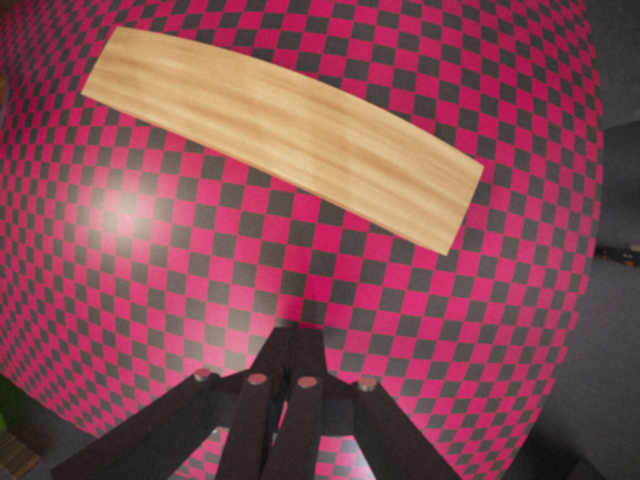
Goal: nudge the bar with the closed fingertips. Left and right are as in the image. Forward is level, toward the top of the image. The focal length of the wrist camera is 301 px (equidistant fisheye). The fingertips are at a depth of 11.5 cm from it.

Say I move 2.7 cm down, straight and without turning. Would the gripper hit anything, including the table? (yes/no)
yes
